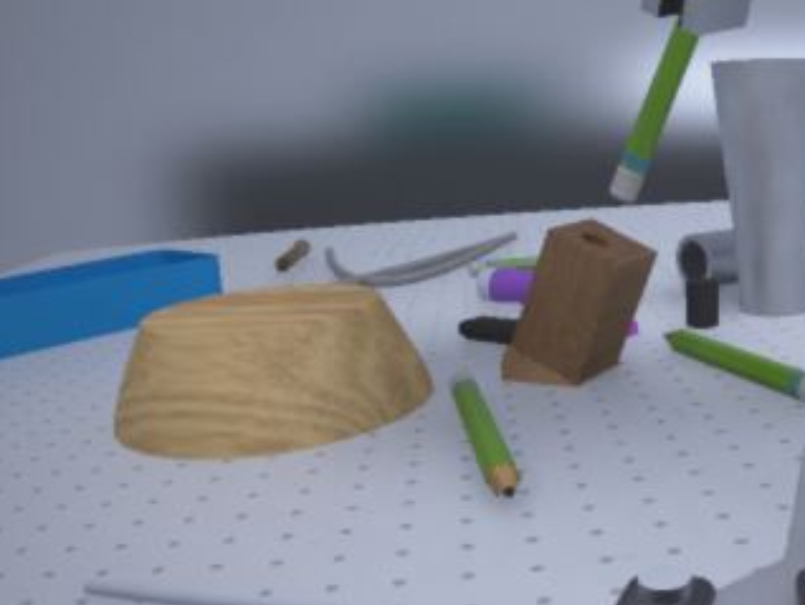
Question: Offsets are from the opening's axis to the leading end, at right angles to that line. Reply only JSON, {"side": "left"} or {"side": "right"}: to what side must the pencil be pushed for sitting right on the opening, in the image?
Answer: {"side": "left"}
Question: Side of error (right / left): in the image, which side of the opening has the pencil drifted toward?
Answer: Right
